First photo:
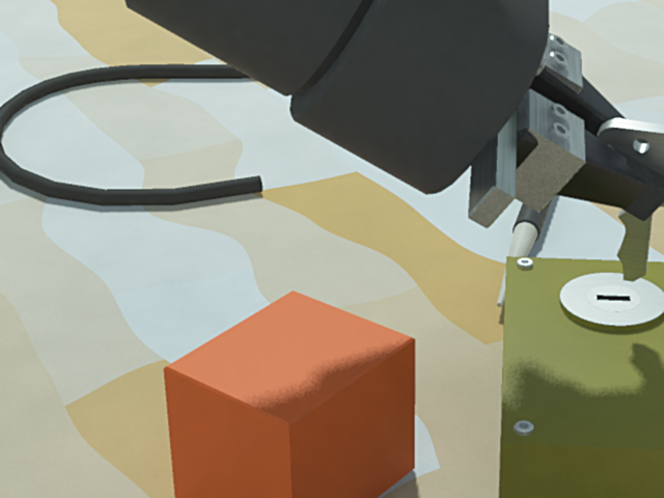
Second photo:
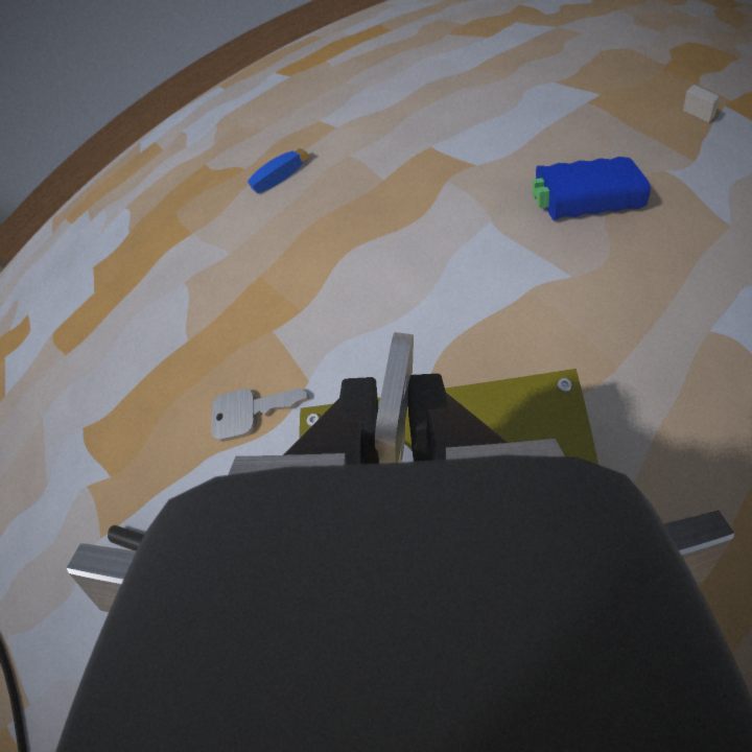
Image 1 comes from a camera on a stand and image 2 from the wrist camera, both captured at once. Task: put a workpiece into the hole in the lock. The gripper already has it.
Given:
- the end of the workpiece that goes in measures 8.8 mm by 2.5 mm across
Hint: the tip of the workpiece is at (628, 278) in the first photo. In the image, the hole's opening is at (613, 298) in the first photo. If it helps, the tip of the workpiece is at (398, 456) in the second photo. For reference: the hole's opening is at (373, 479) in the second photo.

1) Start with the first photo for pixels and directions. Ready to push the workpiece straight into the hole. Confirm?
Not yet. Swing the workpiece's tail end 11° further from the camera, pivoting on its tip. Twist it 12° anticlockwise, as seen from its tail end. Move the workpiece 3.8 mm to the left and 10.0 mm further from the camera. Then slide it straight in.

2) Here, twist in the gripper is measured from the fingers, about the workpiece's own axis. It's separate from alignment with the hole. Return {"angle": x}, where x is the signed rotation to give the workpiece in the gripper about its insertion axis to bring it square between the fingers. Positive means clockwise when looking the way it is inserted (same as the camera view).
{"angle": -12}
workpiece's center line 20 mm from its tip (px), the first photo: (634, 219)
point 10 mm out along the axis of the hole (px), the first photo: (615, 266)
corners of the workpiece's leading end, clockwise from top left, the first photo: (624, 274), (634, 276), (633, 282), (623, 280)
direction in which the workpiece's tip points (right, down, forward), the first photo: [0.05, 0.78, 0.63]
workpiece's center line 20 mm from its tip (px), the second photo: (397, 433)
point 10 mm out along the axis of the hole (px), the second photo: (365, 472)
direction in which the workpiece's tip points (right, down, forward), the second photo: [0.06, 0.46, 0.89]
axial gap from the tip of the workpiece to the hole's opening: 12.1 mm
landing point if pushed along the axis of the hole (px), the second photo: (406, 467)
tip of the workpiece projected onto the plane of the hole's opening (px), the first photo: (625, 317)

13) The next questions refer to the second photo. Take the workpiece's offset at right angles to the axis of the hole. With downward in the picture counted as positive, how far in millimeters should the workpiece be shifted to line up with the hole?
+3.2 mm

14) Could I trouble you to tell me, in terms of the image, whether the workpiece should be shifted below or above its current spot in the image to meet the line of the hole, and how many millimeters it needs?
Below, 3.2 mm
